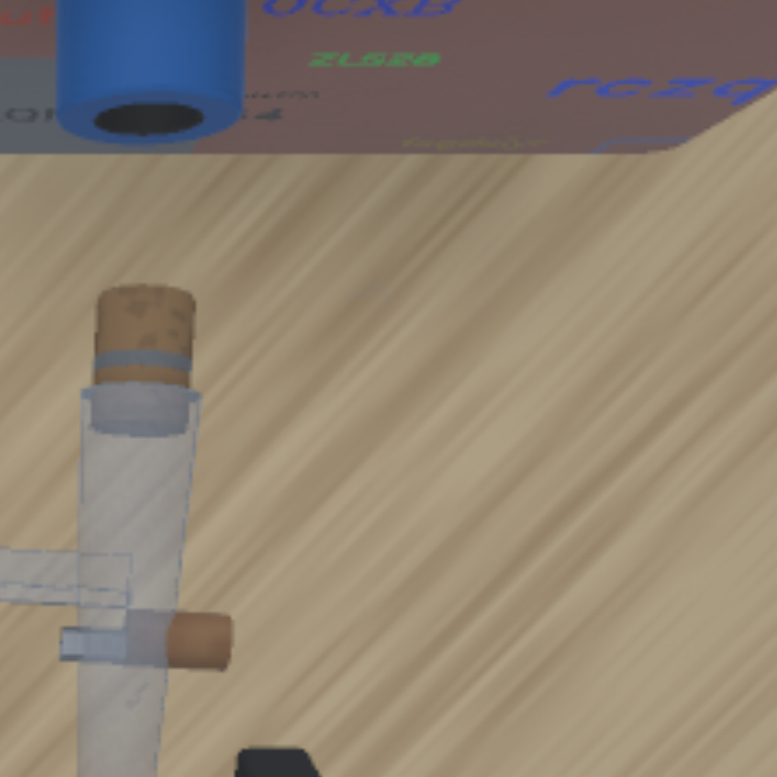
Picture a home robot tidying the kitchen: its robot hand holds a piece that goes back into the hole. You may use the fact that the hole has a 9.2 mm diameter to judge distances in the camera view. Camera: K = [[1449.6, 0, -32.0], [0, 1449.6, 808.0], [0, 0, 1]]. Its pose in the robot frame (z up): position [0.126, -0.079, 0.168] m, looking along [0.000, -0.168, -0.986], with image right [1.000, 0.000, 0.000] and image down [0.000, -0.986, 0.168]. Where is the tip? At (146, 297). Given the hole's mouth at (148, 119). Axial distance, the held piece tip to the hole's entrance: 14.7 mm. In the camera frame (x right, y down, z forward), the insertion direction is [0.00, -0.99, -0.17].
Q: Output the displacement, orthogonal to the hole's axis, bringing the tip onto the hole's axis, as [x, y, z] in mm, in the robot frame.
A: [-0.3, 0.0, 1.5]

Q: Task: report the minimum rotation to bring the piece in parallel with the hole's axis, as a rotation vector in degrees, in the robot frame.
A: [5, 0, 3]

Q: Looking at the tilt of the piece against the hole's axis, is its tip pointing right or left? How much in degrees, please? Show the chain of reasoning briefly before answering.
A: Tip at (146, 297)
30 mm back along its center line: (126, 629)
If it were straight, that would be at (139, 629)
The difference has a component of 13.7 px left
At about 10.77 px/mm, that's 13.7 / 10.77 = 1.3 mm
Its rear end leans asin(1.3 / 30) = 2° that way, so its tip points right
Answer: Right, 2°

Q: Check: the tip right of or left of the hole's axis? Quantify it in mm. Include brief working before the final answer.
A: Tip at (146, 297), hole at (148, 119)
Gap along the axis ≈ 14.7 mm
Pushed straight in, it lands at (149, 124)
Its miss has a component of 1.4 px right
Scale that way ≈ 11.38 px/mm
Offset = 1.4 / 11.38 = 0.1 mm
Answer: Right, 0.1 mm

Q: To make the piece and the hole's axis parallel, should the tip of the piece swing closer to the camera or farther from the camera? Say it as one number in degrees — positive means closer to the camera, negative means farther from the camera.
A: 5

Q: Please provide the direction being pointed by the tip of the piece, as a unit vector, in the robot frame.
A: [0.05, 1.00, -0.08]

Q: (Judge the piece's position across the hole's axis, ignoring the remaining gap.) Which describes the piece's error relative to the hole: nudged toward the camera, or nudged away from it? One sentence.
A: It's nudged away from the camera.

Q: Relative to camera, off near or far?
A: Far
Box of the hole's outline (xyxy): [96, 103, 201, 134]
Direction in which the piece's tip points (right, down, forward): [0.05, -0.99, -0.09]
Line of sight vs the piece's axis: 75°
